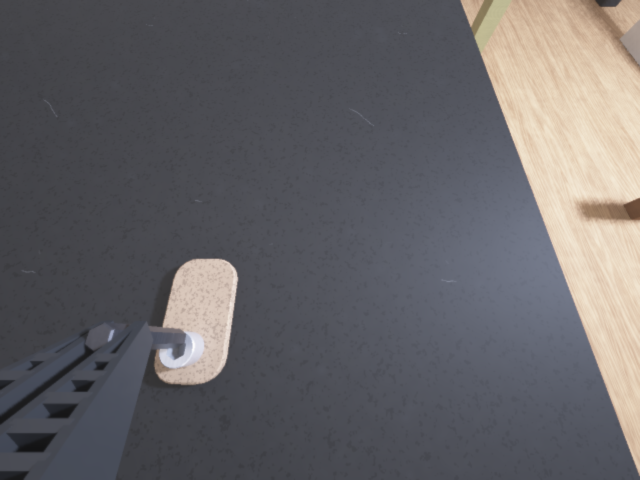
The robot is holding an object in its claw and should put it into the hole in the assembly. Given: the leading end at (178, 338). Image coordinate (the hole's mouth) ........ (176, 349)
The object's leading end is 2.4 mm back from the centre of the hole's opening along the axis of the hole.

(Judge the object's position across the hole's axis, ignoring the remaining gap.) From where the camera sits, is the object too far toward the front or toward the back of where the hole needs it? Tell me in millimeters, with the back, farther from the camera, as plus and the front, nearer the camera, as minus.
-1 mm
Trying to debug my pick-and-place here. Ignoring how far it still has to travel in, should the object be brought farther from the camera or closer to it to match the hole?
Farther
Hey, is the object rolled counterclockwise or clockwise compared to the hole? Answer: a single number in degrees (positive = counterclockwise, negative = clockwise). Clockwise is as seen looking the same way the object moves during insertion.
0
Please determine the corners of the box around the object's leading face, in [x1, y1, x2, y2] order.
[170, 330, 185, 346]
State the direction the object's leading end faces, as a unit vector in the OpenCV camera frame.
[-0.02, 0.38, 0.92]
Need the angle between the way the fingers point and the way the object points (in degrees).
47 degrees
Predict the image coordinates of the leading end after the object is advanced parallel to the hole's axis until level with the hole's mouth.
(181, 338)
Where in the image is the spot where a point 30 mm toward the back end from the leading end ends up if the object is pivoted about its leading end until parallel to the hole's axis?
(125, 337)
